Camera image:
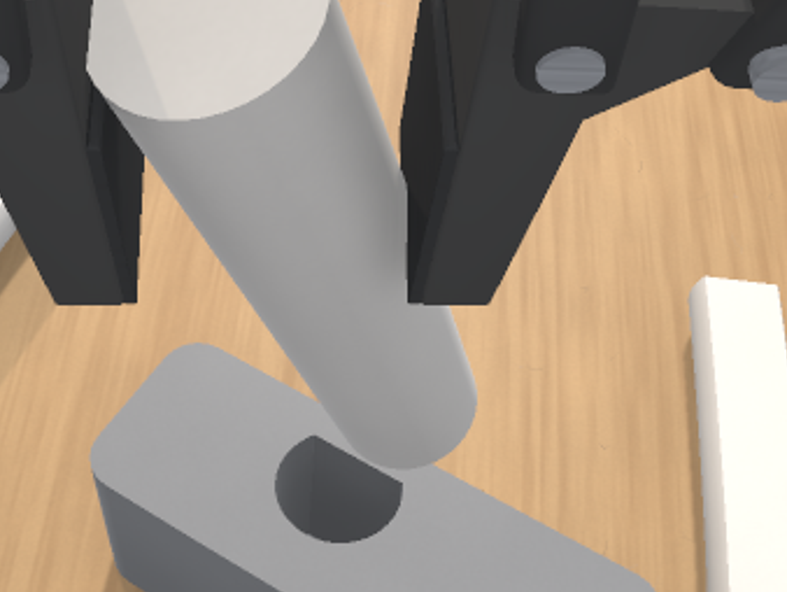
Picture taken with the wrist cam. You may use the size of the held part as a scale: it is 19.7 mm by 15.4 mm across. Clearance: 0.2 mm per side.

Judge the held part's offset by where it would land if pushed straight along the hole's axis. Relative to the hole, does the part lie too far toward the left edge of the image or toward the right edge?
It lies too far toward the right edge.
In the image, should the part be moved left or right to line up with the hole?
Left
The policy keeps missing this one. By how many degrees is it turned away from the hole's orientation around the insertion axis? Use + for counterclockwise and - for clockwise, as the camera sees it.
33°
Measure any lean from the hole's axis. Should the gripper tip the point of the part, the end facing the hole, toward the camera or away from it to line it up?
Toward the camera
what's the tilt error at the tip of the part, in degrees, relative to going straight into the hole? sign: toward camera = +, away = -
-15°
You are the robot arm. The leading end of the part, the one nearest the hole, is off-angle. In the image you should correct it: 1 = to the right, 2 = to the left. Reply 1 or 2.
2
